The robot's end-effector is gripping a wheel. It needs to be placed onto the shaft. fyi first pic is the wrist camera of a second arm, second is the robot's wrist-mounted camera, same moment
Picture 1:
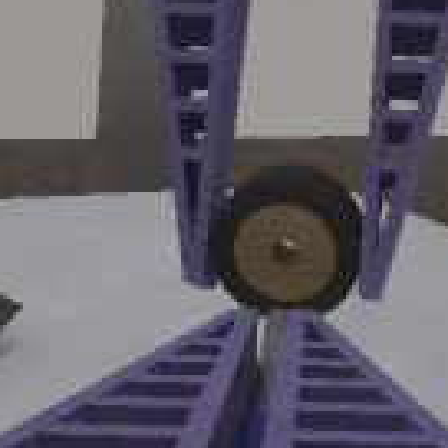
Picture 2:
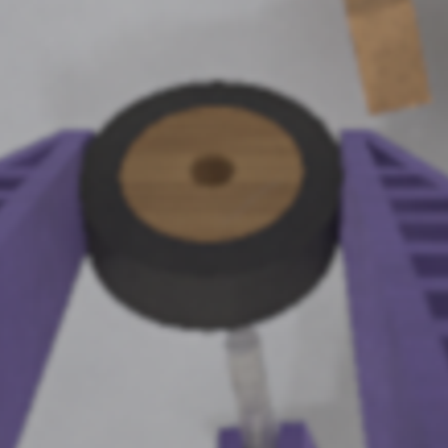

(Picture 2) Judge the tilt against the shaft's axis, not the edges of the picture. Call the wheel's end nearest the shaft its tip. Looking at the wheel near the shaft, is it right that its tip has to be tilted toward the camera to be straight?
Yes
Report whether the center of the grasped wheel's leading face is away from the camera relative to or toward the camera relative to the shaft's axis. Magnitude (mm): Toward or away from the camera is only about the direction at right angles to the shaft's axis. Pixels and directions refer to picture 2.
4.7 mm toward
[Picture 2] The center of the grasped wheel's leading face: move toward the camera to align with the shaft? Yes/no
no
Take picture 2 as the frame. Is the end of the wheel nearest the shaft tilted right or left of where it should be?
left
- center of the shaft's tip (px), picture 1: [278, 321]
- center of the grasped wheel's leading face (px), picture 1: [284, 253]
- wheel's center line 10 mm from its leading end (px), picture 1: [291, 236]
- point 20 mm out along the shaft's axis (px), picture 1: [283, 285]
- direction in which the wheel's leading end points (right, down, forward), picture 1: [-0.11, 0.30, -0.95]
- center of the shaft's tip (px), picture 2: [242, 341]
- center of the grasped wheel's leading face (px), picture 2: [214, 229]
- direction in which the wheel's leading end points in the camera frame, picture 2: [-0.03, 0.80, 0.60]
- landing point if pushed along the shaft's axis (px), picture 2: [240, 368]
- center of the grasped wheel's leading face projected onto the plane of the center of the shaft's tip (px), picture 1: [278, 297]
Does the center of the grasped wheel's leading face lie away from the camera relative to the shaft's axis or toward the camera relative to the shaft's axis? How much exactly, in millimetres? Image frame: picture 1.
4.8 mm toward
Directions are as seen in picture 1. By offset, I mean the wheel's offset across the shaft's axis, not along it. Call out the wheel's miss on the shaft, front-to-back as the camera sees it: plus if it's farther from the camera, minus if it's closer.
-4.8 mm
